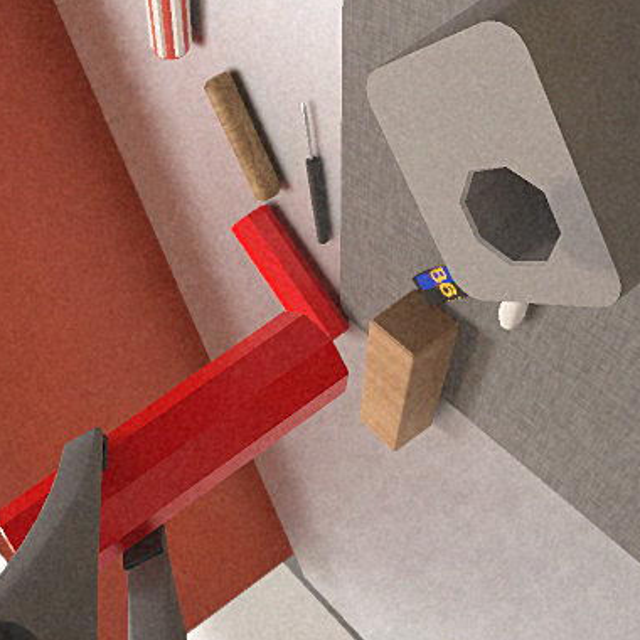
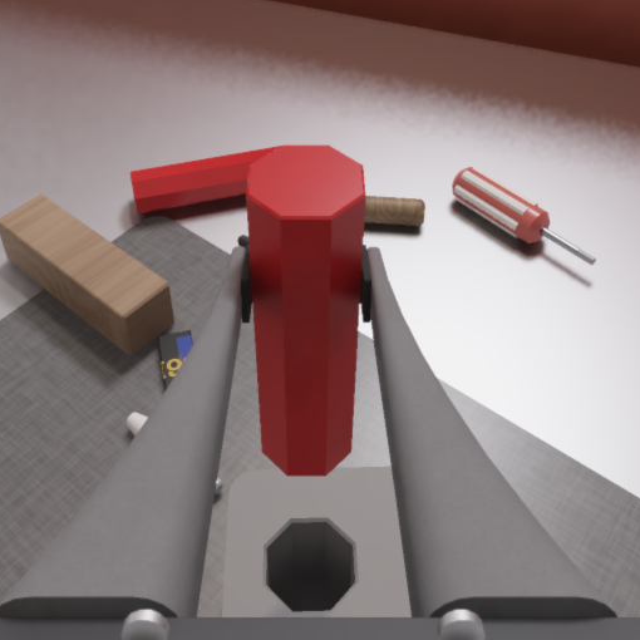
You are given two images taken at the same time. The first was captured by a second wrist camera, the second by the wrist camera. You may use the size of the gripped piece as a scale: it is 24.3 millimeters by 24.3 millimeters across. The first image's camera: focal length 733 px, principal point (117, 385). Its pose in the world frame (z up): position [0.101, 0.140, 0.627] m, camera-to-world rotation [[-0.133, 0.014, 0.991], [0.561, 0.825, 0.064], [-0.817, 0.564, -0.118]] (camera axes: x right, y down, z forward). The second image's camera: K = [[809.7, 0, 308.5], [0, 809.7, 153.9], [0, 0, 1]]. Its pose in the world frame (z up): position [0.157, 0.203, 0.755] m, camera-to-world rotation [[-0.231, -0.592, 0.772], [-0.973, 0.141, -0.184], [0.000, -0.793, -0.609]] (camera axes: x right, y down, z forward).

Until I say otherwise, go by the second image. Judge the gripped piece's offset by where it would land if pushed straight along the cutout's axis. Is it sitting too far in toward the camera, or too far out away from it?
Too far out away from it
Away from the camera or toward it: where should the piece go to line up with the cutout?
Toward it
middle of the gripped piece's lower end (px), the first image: (316, 349)
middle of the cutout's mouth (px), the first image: (507, 218)
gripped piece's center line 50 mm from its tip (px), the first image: (162, 459)
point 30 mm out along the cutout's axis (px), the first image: (420, 280)
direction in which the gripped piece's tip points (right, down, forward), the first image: [0.82, -0.56, 0.12]
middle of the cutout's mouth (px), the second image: (310, 563)
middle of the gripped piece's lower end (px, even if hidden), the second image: (306, 436)
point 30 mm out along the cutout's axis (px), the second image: (310, 514)
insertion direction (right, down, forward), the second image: [0.00, 0.79, 0.61]
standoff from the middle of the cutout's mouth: 62.1 mm
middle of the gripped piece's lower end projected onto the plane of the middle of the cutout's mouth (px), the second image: (307, 548)
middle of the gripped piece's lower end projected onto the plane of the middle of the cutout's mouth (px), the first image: (495, 222)
